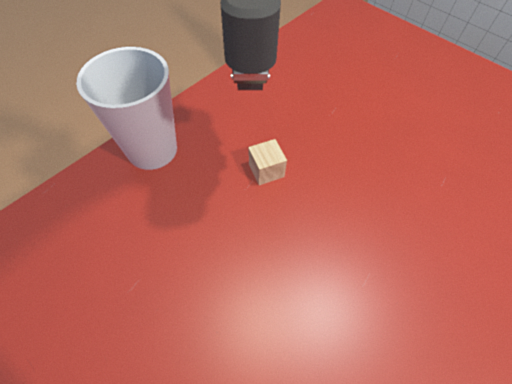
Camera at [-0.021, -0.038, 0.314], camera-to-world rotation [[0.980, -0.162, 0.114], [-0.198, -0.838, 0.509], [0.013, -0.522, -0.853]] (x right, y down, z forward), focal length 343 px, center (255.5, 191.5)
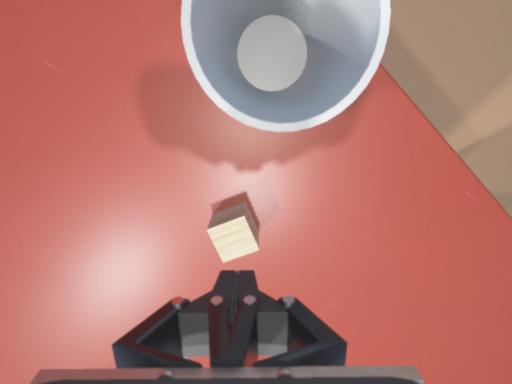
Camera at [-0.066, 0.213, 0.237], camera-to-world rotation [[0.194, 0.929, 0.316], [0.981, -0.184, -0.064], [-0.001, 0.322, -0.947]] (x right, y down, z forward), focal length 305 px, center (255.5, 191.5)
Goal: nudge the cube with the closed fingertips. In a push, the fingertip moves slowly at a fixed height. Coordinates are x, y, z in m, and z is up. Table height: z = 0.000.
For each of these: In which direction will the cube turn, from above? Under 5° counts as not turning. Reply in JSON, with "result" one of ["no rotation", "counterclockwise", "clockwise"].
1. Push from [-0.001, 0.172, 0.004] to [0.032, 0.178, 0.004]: {"result": "clockwise"}
